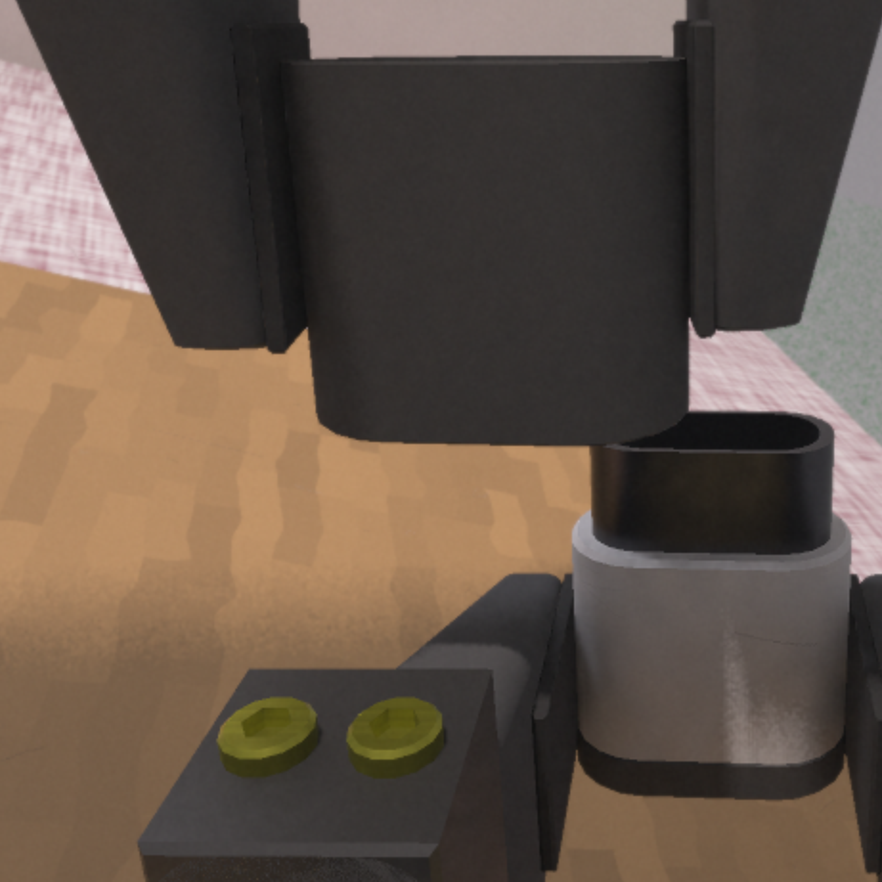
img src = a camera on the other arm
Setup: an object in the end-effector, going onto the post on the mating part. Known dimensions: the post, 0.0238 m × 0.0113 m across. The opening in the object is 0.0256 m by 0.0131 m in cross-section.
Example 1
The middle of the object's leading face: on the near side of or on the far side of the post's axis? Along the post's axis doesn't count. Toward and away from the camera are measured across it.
near side
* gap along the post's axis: 7.9 mm

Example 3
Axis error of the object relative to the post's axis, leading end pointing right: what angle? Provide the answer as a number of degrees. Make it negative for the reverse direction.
0
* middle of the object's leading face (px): [506, 406]
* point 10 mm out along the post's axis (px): [711, 331]
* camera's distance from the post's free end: 10.8 cm
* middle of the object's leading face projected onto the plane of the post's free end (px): [510, 494]

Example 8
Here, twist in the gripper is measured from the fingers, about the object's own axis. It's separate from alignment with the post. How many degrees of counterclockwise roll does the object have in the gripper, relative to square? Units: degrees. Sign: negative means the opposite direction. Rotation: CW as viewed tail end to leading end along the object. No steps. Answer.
-11

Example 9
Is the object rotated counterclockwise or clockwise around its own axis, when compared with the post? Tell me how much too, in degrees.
2° clockwise

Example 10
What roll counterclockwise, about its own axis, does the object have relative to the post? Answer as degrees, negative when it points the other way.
-2
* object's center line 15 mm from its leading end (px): [495, 226]
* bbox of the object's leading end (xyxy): [318, 372, 688, 448]
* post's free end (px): [711, 430]
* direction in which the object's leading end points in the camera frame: [0.01, 0.96, 0.27]

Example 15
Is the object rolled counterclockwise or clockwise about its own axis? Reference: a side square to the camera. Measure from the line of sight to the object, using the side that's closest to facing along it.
clockwise
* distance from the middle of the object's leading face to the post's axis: 22.7 mm
